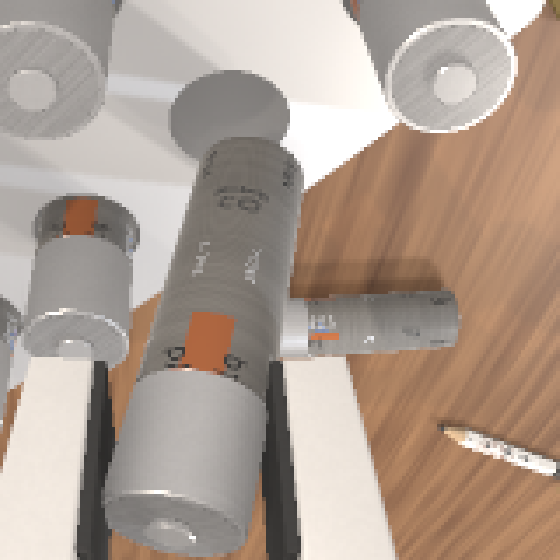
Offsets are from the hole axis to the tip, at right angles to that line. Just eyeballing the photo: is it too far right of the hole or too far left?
It's too far right.
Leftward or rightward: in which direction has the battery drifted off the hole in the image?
Rightward
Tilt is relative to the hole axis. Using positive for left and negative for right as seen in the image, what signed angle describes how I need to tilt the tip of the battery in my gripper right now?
12°
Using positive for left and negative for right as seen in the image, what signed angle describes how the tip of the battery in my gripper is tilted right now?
-12°
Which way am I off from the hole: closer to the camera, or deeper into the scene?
Deeper into the scene.
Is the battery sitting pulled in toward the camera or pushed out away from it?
Pushed out away from the camera, 8.1 mm.
